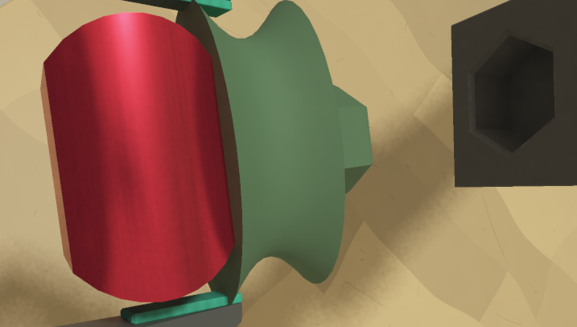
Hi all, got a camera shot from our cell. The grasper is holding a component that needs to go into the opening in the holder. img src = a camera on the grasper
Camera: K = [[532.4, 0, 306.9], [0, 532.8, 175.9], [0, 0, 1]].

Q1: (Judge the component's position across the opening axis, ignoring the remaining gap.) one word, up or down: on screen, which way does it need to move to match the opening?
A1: up

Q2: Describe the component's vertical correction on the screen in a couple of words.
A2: Move it up

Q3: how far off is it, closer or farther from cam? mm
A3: farther, 15.9 mm

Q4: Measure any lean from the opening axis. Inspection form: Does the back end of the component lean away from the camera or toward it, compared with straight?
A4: The back end leans 4° toward the camera.

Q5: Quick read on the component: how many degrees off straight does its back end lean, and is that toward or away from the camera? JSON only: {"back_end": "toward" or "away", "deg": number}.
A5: {"back_end": "toward", "deg": 4}

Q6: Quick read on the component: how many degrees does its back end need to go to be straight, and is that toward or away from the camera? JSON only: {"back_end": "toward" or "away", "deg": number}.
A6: {"back_end": "away", "deg": 4}

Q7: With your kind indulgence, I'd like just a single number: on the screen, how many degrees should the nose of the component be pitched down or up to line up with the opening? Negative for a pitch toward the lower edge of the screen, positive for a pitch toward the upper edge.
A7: -6°

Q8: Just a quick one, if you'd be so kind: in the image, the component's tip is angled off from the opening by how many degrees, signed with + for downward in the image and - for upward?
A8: -6°
